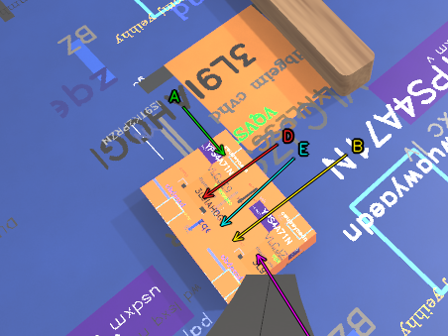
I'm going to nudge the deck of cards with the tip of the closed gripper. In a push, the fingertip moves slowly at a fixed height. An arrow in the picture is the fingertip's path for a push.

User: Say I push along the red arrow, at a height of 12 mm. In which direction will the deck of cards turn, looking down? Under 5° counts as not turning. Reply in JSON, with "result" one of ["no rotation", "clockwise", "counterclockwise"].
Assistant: {"result": "counterclockwise"}
